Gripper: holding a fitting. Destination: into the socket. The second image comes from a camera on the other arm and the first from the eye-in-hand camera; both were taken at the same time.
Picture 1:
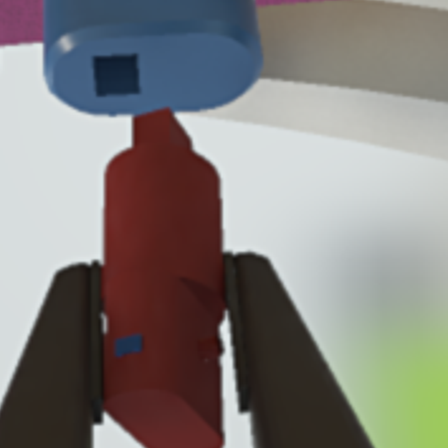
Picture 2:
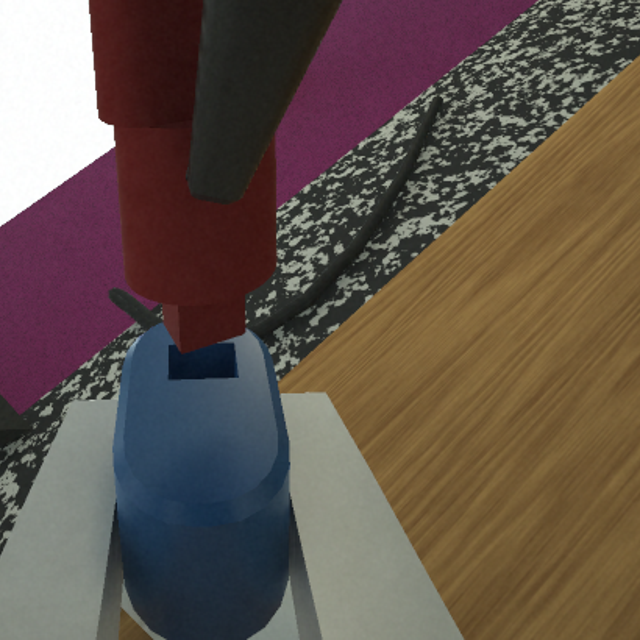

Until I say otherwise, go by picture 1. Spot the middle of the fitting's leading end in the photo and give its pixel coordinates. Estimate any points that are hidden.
[162, 127]
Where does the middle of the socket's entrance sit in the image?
[116, 75]
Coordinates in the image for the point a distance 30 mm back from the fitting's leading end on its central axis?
[165, 364]
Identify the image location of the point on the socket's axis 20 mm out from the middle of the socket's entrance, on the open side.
[121, 217]
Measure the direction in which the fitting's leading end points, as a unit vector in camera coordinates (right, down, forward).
[-0.04, -0.79, 0.61]
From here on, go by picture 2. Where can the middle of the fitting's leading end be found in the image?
[204, 330]
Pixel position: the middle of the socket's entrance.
[202, 360]
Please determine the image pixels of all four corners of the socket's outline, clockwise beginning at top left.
[168, 344], [234, 342], [238, 377], [168, 380]
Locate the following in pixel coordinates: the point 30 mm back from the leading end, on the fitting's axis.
[191, 37]
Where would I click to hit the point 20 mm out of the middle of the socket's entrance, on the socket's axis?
[196, 200]
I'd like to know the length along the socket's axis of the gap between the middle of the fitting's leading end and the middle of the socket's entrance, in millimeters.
8 mm
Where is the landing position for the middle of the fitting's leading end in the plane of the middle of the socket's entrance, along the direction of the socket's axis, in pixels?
[206, 396]
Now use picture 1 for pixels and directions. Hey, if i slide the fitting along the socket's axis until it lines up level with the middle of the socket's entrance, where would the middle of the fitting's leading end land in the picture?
[159, 72]
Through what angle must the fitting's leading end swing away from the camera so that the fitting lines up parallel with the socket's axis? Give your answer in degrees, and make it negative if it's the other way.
0.3
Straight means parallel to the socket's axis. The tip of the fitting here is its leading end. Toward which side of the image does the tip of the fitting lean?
Right
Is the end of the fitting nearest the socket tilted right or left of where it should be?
right
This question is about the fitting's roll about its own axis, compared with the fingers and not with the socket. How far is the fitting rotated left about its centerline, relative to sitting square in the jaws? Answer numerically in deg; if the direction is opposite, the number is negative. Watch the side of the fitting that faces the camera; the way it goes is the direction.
22.0
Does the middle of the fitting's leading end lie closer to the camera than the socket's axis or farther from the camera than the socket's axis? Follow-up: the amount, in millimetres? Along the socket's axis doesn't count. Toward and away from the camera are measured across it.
0 mm
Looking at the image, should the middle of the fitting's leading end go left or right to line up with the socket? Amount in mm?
left, 5 mm
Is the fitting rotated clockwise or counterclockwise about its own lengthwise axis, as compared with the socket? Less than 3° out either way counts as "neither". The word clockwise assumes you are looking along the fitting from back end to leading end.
counterclockwise
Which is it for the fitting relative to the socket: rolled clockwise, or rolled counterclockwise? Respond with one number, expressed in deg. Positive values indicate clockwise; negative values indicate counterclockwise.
-22.0
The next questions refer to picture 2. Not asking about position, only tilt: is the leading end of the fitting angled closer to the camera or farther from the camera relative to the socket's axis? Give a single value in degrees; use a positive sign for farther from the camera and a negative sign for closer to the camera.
-2.5
